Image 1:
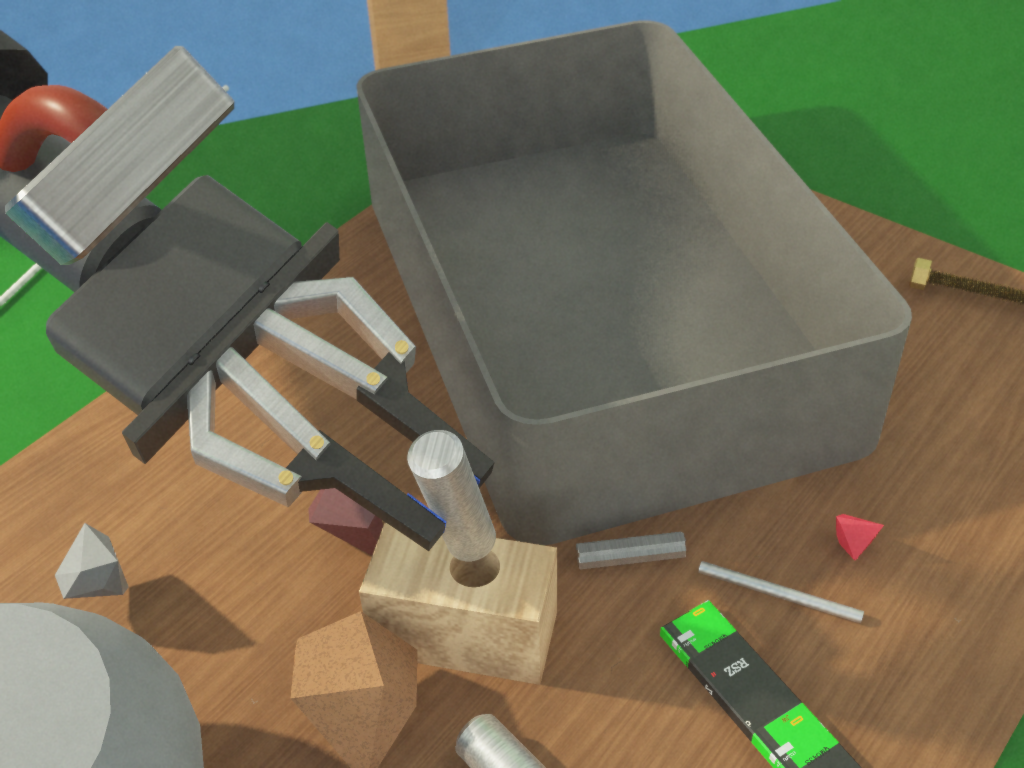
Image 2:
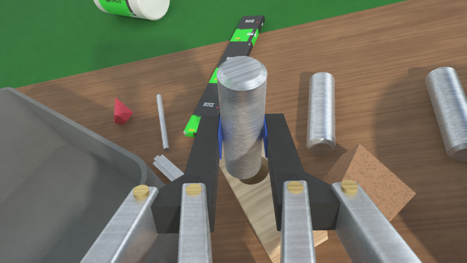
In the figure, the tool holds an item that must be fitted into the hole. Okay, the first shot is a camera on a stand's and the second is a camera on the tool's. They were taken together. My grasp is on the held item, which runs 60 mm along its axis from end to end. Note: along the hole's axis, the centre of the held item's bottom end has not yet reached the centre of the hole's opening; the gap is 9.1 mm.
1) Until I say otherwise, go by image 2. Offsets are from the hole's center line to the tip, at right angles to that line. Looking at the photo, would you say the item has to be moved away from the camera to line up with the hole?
Yes
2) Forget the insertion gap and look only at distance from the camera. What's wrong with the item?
Too close to the camera.
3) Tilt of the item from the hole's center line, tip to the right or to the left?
Left
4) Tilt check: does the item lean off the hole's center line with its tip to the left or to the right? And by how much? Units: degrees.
Left, 13°
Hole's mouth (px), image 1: (474, 566)
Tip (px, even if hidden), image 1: (472, 541)
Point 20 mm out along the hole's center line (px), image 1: (471, 530)
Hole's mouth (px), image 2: (252, 169)
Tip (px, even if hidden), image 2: (242, 165)
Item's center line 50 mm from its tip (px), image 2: (242, 90)
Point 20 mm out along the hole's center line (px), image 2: (243, 147)
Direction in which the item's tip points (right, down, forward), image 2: [0.03, 0.62, 0.78]
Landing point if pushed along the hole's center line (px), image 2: (247, 174)
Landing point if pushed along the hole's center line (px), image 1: (473, 557)
